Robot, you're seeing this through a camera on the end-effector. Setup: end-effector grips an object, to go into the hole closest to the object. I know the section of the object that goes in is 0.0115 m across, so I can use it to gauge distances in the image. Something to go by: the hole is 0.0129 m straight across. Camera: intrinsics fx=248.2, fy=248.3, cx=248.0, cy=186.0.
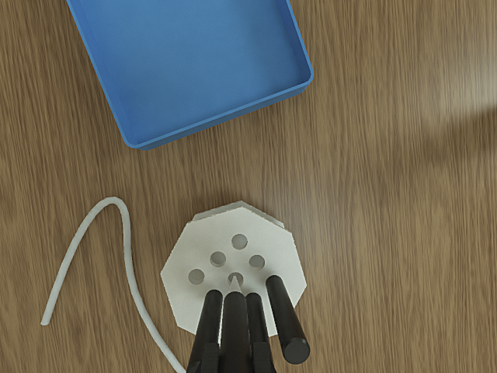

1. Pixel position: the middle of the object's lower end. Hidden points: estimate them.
[234, 277]
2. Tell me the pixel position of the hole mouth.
[235, 280]
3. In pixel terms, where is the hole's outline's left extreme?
[227, 279]
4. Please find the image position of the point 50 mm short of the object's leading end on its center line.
[235, 313]
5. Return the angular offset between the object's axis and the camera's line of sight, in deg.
22.8°
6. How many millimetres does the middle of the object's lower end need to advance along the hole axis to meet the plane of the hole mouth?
5.8 mm
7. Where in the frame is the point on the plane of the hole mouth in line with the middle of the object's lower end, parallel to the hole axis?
[234, 274]
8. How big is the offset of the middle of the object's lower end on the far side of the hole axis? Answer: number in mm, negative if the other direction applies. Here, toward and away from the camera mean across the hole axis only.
-4.8
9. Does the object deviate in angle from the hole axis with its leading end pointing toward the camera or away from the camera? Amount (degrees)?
away, 0.7°
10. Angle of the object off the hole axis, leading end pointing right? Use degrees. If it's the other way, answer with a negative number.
-0.9
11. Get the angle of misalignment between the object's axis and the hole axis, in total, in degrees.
1.1°
